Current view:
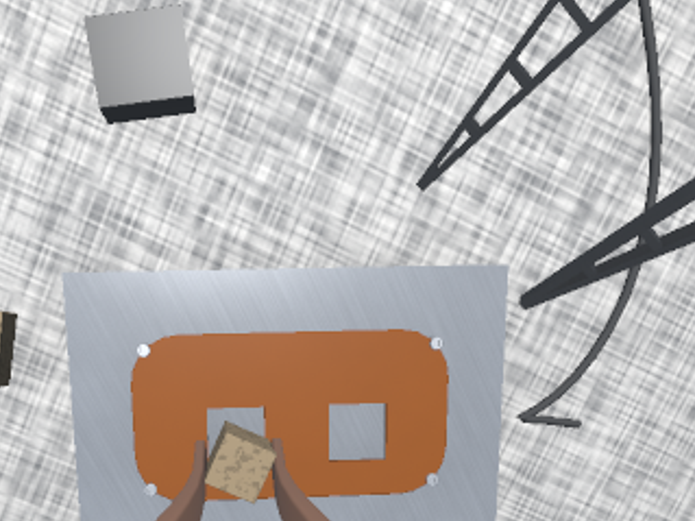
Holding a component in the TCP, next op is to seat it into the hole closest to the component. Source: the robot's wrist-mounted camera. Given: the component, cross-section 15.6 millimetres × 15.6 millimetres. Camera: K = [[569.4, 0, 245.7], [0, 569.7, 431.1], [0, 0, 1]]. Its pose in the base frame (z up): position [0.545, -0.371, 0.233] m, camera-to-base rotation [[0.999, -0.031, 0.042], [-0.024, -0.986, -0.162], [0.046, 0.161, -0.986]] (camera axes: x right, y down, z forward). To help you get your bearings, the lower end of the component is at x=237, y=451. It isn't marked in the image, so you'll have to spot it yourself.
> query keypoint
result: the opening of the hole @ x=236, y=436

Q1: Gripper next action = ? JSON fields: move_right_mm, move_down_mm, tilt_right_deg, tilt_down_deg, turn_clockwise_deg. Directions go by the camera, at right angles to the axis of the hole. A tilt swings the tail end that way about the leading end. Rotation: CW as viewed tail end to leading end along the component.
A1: {"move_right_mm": 0.5, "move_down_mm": 0.0, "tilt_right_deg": 0, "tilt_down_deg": 1, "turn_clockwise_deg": -25}
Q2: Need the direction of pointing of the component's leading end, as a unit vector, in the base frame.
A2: [0.00, -0.02, -1.00]
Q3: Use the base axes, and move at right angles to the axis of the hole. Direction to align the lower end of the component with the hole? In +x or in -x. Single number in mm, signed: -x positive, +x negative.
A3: -0.5
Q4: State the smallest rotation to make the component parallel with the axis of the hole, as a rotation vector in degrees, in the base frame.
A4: [1, 0, 0]
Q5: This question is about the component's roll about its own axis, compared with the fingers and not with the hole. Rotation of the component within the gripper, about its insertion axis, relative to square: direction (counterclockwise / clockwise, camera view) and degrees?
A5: clockwise, 25.3°
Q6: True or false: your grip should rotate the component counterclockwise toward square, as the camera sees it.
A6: True
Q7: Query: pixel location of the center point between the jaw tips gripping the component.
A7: x=238, y=451
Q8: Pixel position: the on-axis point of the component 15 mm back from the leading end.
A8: x=238, y=459
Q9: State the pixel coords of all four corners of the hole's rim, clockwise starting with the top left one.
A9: x=206, y=408, x=264, y=406, x=265, y=463, x=208, y=465
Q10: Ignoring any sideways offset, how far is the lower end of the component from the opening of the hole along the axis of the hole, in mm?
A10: Hard to tell when looking along the axis: probably 22 to 44 mm. A side view would help.
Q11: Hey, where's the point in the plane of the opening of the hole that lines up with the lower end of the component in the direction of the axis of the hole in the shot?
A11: x=235, y=436
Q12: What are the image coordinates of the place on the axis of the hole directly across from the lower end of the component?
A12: x=238, y=451
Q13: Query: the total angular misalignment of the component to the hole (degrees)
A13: 1.4
